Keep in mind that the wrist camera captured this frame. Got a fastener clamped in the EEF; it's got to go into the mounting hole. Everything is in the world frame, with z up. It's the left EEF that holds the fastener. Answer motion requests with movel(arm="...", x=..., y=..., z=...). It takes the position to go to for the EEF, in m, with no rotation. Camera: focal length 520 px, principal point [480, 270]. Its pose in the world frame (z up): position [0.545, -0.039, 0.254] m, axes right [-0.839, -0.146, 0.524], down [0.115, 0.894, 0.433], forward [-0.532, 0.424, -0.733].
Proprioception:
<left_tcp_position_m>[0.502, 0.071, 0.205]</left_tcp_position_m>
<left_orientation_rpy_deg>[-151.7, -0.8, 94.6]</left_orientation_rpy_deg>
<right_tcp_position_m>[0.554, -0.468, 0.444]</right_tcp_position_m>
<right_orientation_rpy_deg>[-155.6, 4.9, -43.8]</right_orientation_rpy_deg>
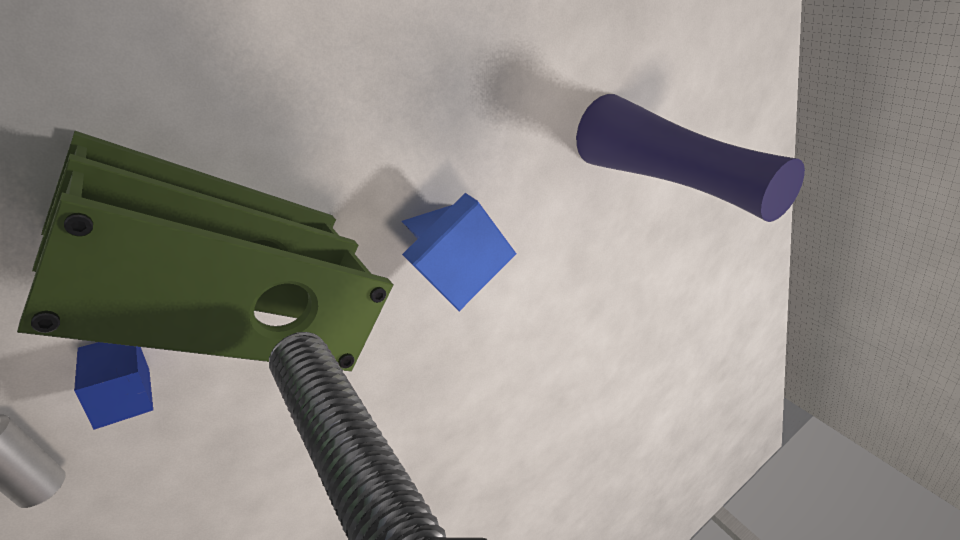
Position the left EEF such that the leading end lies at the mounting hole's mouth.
movel(arm="left", x=0.501, y=0.066, z=0.183)
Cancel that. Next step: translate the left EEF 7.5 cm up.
movel(arm="left", x=0.502, y=0.071, z=0.280)
